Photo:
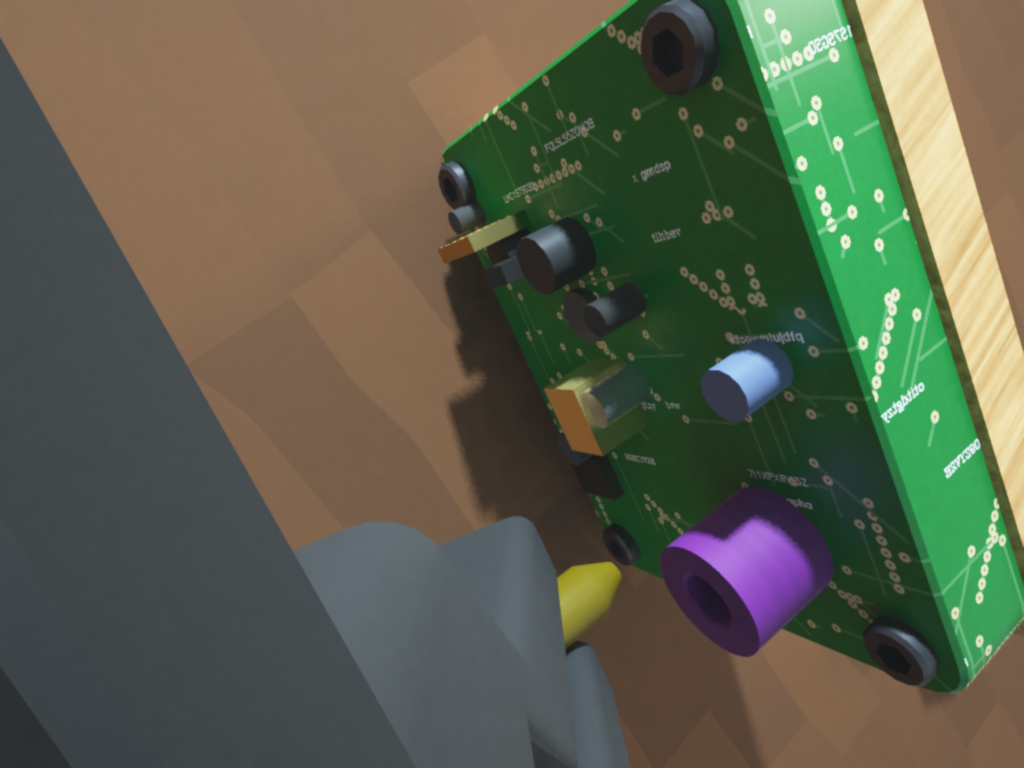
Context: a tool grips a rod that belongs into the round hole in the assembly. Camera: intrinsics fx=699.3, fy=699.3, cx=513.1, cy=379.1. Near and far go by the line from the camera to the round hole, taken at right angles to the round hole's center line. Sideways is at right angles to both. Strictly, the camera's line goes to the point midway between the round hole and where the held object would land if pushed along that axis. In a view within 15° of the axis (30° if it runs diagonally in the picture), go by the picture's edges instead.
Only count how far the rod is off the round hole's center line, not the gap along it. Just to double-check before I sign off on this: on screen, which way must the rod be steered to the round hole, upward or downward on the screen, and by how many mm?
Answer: Downward, 7.7 mm
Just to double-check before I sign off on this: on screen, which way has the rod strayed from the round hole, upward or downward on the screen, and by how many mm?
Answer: Upward, 7.7 mm
